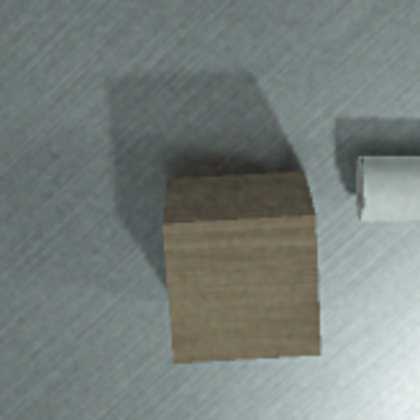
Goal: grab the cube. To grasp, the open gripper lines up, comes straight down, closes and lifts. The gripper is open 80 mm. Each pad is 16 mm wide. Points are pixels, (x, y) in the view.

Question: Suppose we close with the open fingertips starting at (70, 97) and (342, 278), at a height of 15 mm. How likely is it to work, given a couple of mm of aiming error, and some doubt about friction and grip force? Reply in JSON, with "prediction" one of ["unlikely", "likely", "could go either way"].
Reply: {"prediction": "could go either way"}
